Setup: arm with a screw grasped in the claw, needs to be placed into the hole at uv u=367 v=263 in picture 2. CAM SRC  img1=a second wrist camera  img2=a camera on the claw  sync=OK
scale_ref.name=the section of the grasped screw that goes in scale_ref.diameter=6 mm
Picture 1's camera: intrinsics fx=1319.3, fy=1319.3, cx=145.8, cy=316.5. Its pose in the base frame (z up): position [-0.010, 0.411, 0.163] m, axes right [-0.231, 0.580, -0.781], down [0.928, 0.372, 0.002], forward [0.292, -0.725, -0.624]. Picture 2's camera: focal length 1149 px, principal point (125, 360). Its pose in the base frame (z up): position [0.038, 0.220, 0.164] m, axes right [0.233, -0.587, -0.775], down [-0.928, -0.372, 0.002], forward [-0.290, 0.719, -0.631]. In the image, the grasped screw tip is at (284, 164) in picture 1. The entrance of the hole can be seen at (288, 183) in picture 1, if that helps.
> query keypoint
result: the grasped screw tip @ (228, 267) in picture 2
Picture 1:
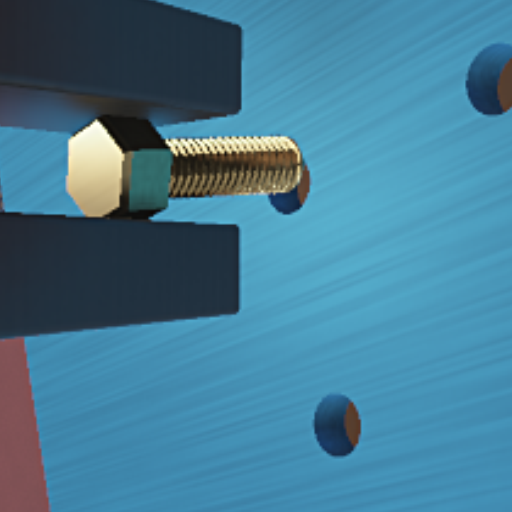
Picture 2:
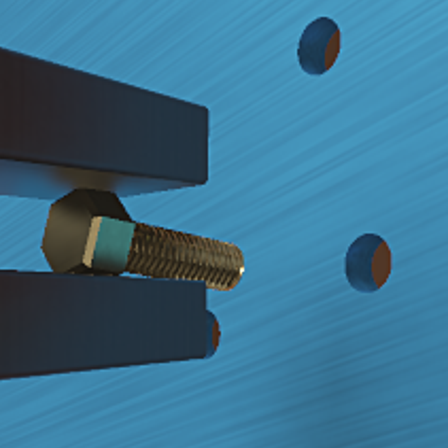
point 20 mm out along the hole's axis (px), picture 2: (248, 253)
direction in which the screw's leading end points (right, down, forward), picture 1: [0.78, -0.10, 0.62]
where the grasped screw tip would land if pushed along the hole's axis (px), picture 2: (295, 272)
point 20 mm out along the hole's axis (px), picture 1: (152, 172)
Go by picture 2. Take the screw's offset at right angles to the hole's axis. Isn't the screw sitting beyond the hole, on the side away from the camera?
Yes
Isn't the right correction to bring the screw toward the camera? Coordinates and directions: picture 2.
Yes
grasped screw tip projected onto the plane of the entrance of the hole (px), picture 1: (363, 171)
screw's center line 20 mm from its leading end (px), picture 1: (130, 170)
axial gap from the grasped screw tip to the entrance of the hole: 11.9 mm
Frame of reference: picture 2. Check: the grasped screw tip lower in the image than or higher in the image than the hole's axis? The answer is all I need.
lower
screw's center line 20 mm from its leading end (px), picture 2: (97, 240)
